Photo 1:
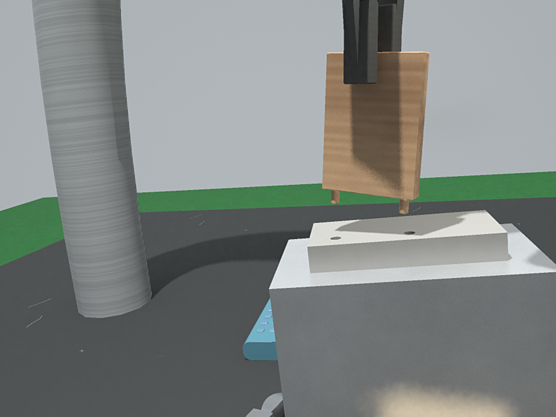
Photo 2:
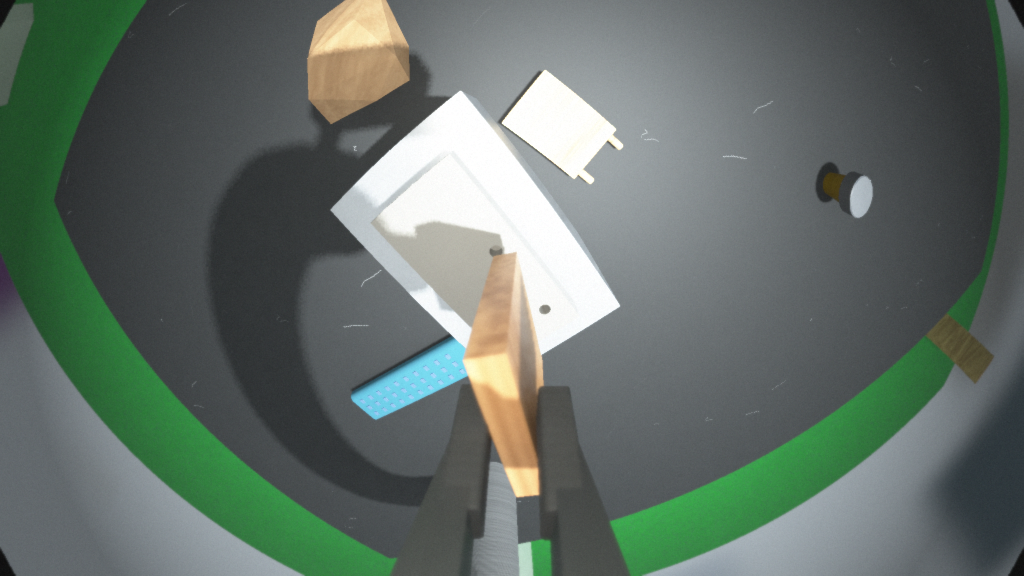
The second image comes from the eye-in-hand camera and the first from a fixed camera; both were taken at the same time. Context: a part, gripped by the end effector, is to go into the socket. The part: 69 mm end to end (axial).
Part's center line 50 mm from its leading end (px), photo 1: (374, 97)
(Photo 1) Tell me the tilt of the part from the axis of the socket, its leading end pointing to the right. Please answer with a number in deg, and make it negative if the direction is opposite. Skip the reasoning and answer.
-7.5
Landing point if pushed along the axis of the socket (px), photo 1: (370, 234)
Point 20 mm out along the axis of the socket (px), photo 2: (525, 308)
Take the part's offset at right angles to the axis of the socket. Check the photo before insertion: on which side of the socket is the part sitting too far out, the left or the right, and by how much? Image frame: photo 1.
The left, 0.9 mm
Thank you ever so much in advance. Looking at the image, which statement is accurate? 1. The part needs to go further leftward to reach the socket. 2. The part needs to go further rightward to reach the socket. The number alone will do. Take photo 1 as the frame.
2
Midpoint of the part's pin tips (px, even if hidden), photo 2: (520, 302)
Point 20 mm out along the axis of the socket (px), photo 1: (368, 193)
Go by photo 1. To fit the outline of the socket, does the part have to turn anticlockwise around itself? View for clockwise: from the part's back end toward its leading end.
Yes
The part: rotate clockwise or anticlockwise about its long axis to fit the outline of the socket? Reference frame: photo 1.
Anticlockwise
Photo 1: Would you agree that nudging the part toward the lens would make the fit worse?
No
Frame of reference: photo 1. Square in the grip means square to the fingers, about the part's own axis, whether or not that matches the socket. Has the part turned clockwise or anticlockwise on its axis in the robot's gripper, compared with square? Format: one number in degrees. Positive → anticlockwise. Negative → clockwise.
13.7
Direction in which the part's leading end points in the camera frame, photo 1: [-0.02, 0.97, 0.22]
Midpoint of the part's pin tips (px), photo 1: (368, 208)
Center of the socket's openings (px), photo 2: (521, 281)
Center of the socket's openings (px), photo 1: (372, 235)
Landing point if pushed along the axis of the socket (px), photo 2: (518, 286)
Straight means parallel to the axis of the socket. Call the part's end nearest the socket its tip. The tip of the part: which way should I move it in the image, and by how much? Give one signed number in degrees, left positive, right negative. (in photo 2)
4.0°
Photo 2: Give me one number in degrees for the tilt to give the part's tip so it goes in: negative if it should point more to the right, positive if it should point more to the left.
+4.0°
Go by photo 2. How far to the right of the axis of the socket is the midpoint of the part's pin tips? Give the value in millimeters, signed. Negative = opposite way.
-1.6
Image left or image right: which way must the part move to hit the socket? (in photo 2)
Image right
